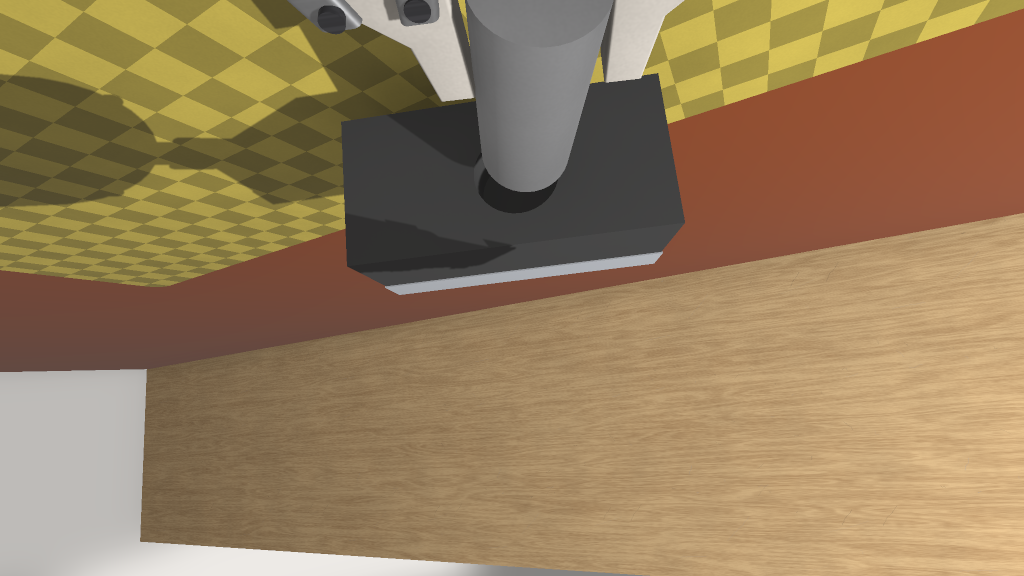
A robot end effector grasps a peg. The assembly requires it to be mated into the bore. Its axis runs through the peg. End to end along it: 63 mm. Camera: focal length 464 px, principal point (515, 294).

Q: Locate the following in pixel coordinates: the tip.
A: (525, 150)

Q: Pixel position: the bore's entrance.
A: (515, 172)

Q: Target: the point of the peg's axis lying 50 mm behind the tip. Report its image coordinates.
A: (535, 31)

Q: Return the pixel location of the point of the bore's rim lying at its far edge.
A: (508, 133)

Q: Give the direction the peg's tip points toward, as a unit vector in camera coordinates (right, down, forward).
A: [-0.02, 0.18, 0.98]

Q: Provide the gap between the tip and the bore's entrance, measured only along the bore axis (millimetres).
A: 8 mm

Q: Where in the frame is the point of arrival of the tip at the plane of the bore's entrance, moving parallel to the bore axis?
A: (527, 162)

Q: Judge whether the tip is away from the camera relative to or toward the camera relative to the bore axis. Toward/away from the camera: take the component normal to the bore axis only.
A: away

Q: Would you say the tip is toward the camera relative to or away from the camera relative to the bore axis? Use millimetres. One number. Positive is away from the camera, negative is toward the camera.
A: 3
